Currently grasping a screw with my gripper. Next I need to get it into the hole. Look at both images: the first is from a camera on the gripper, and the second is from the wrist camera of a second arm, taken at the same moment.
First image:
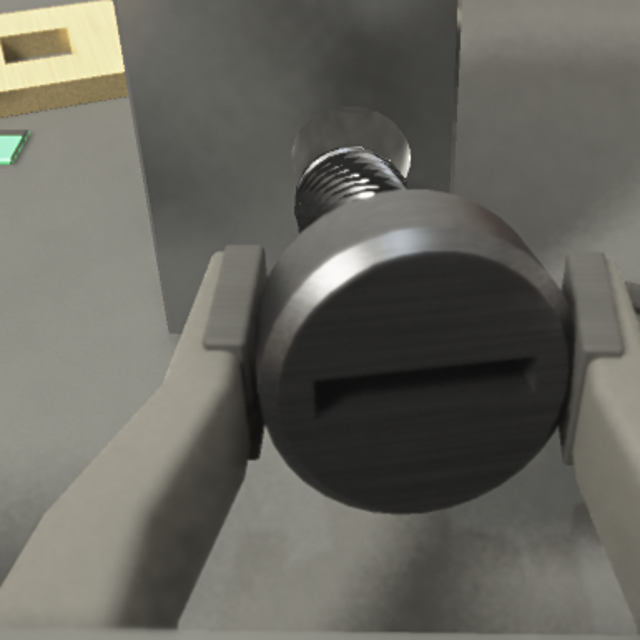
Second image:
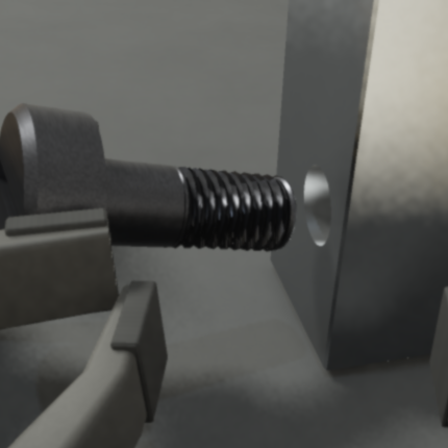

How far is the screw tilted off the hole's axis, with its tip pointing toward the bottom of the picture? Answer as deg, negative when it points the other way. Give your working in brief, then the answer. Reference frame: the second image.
Tip at (277, 214)
50 mm back along its center line: (82, 200)
If it were straight, that would be at (76, 230)
The difference has a component of 27.7 px toward the top of the picture
At about 4.4 px/mm, that's 27.7 / 4.4 = 6.3 mm
Its tail end leans asin(6.3 / 50) = 7° that way, so its tip points toward the bottom of the picture
Final answer: 7
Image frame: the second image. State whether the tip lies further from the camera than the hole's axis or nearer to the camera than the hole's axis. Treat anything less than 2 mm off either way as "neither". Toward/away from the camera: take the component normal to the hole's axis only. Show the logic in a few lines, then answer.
The second image: tip at (277, 214), hole at (317, 205)
The first image: tip at (350, 199), hole at (351, 158)
Let g be the gap along the axis, d the offset away from the second image's camera, and s the offset downward in the second image
s ≈ 1.5 mm
In the second image it looks 10.4 mm out along the axis: 0.94 g + 0.33 d = 10.4
In the first image it looks 0.2 mm across the axis (right is positive): -0.83 d + 0.56 s = 0.2
Solving: g = 10.8 mm, d = 0.8 mm
Final answer: neither
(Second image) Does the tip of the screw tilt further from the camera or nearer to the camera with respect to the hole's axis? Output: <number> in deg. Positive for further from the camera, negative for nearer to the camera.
16
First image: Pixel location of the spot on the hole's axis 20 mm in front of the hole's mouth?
(348, 222)
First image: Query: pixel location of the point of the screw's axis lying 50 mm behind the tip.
(403, 327)
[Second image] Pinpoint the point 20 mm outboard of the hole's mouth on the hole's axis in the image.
(243, 211)
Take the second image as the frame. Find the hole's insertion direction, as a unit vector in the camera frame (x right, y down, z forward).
[0.94, -0.11, 0.31]
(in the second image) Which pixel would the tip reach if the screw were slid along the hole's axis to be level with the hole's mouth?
(316, 211)
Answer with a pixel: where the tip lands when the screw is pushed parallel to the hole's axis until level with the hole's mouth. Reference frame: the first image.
(351, 166)
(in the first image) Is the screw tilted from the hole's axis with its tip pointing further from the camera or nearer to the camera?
further
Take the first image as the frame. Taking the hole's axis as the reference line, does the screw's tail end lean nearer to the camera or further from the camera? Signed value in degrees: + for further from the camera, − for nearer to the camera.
-15
